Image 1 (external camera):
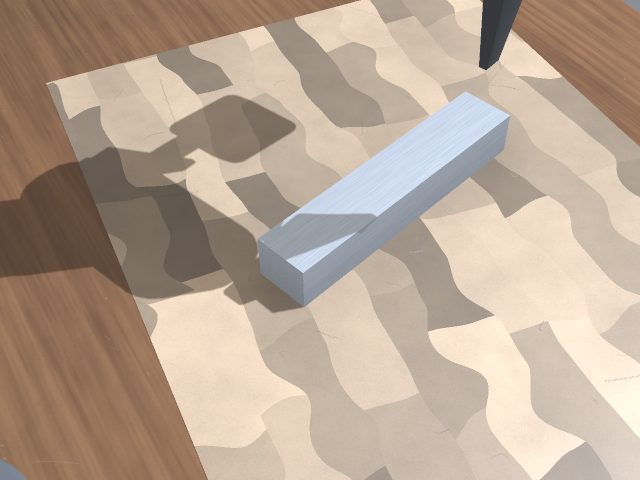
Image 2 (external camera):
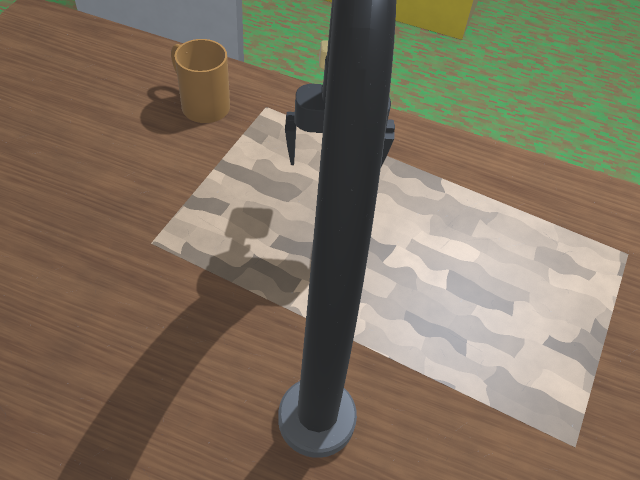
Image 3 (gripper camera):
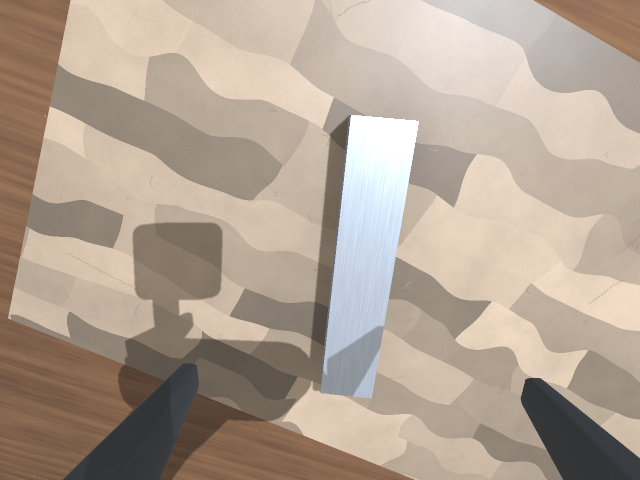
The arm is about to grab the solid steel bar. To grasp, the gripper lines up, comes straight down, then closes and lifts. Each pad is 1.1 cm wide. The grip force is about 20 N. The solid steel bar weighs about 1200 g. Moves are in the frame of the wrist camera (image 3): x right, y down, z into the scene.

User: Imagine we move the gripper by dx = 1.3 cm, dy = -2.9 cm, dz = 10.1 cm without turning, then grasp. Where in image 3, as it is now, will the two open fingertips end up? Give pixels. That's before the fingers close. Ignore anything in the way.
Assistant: [276, 264] and [447, 269]

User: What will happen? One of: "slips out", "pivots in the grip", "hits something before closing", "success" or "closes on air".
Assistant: success
